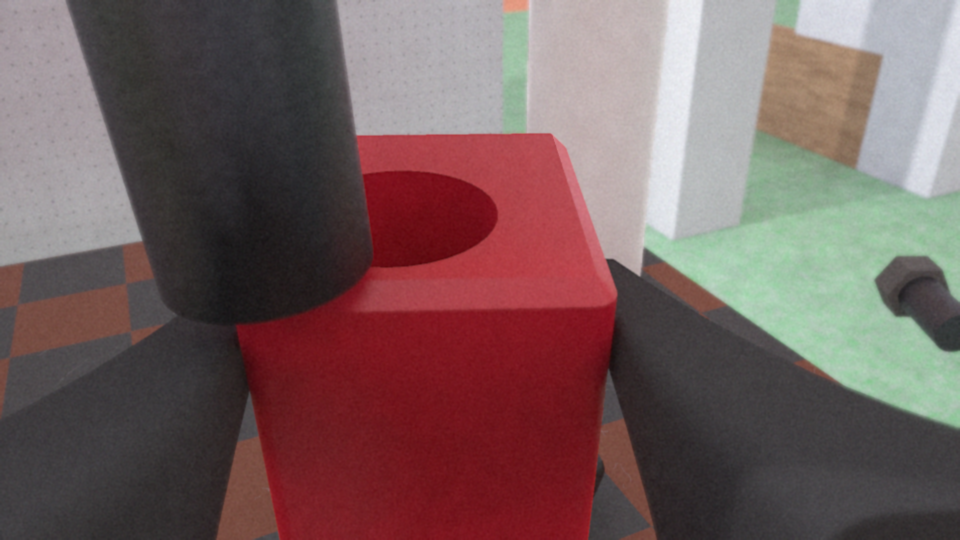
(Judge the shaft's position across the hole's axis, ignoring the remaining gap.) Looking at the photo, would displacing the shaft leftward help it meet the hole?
No
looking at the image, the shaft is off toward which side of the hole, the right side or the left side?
the left side
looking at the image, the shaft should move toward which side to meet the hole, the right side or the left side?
the right side
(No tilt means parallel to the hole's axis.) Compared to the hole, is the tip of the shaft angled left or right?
Right.
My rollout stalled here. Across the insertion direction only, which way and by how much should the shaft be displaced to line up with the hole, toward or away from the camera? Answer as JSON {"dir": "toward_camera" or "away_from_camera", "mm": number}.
{"dir": "away_from_camera", "mm": 11}
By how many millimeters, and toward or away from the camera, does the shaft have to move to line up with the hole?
11 mm away from the camera.
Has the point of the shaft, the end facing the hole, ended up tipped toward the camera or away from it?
Toward the camera
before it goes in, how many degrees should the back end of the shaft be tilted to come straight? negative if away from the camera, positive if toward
+2°
